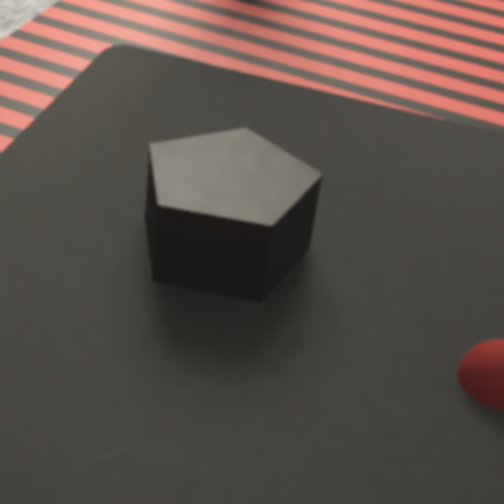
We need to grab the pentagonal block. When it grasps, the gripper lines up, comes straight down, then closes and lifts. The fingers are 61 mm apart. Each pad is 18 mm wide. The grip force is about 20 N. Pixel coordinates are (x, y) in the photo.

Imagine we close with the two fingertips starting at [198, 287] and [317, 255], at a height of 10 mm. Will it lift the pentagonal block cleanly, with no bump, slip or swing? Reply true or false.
false
